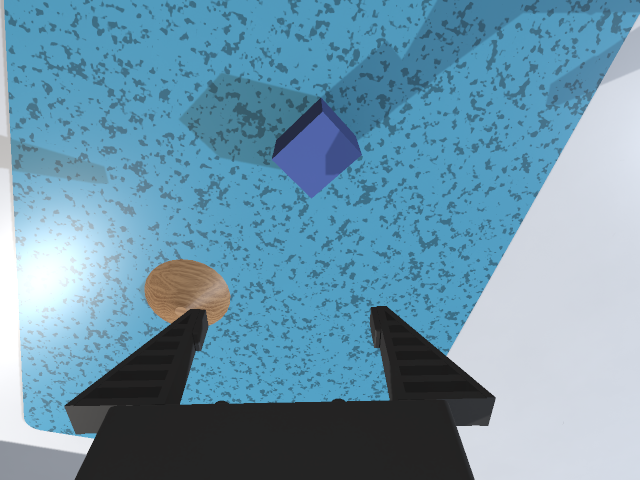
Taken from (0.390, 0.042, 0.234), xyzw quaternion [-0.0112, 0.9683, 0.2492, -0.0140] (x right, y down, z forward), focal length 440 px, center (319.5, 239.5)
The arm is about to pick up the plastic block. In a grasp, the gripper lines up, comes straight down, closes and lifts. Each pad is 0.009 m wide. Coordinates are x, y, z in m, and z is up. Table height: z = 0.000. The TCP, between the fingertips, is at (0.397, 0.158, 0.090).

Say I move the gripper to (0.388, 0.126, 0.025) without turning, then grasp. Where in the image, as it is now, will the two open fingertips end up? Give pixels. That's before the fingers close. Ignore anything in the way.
(243, 187) and (376, 185)

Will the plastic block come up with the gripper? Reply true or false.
false

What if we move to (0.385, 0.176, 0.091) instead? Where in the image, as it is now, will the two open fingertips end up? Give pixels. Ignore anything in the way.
(239, 354) and (394, 351)

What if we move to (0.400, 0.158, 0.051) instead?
(217, 267) and (354, 265)

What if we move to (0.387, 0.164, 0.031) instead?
(249, 256) and (374, 254)

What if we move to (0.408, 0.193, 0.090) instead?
(189, 378) and (338, 375)

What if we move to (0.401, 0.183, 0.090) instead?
(202, 362) and (354, 360)

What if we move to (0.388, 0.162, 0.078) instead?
(232, 307) and (384, 304)

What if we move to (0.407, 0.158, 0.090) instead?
(182, 317) and (345, 315)

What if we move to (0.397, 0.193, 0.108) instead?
(206, 413) and (368, 410)
